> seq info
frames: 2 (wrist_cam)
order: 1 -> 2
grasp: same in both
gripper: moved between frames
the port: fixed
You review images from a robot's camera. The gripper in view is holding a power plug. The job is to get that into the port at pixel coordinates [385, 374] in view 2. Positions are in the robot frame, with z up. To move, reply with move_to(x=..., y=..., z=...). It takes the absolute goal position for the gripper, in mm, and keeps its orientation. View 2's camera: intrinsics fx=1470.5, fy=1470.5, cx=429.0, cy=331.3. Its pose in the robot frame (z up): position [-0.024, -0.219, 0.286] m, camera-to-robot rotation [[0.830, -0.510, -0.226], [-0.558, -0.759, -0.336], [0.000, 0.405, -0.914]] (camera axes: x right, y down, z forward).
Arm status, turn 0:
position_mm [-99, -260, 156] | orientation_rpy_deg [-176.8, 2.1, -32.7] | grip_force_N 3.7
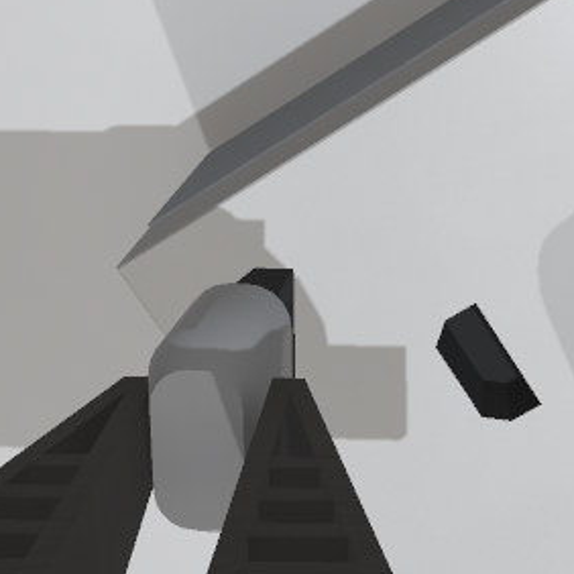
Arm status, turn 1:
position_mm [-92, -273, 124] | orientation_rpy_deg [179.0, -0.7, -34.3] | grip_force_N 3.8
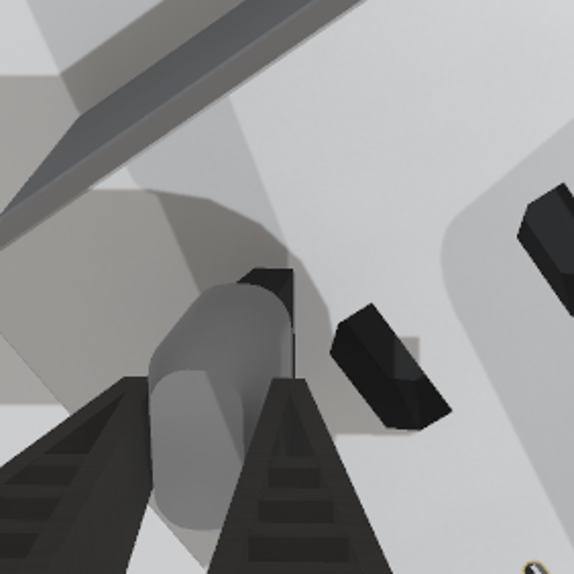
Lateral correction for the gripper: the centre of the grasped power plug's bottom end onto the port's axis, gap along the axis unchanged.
move_to(x=-81, y=-289, z=124)

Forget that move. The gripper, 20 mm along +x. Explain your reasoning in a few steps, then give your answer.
Now at [-92, -273, 124]
Move by [20, 0, 0]
x: -92 + 20 = -72
y: -273 + 0 = -273
z: 124 + 0 = 124
Answer: move_to(x=-72, y=-273, z=124)

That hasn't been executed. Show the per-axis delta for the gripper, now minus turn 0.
[7, -13, -32]
